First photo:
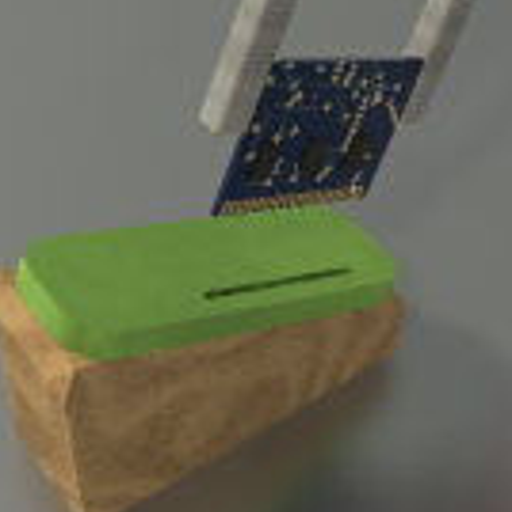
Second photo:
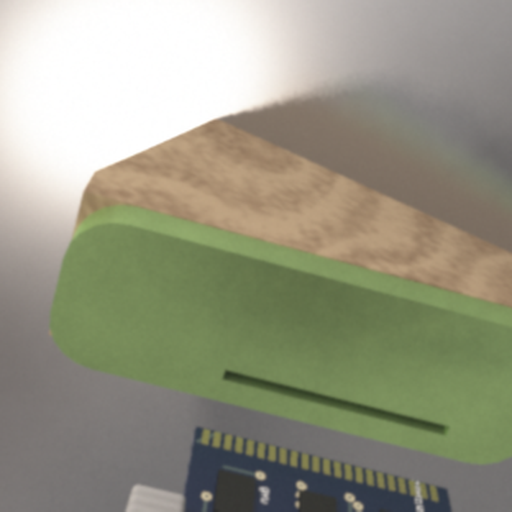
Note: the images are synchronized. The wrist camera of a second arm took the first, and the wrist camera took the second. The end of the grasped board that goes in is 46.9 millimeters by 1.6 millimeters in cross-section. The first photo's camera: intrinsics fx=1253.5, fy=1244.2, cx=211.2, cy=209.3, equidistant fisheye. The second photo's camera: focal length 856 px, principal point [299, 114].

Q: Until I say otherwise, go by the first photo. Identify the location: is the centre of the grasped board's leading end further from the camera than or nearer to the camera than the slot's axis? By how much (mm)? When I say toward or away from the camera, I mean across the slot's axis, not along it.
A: 2.0 mm nearer
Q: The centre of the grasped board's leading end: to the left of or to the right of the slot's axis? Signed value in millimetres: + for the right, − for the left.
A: -5.0
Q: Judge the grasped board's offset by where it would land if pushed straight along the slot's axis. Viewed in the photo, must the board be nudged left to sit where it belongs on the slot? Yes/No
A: No
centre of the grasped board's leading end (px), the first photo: [291, 205]
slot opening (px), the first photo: [282, 282]
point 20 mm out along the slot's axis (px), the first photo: [312, 212]
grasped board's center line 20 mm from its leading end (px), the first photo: [322, 130]
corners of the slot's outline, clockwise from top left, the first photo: [201, 292], [349, 266], [355, 272], [207, 299]
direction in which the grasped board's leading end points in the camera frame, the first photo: [-0.31, 0.82, 0.49]
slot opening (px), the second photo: [337, 403]
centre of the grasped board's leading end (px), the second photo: [322, 460]
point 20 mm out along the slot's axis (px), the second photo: [341, 476]
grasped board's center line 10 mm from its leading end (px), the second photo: [323, 503]
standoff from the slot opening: 20.4 mm
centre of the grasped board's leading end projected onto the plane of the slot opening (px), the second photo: [319, 387]
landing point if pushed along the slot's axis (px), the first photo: [261, 277]
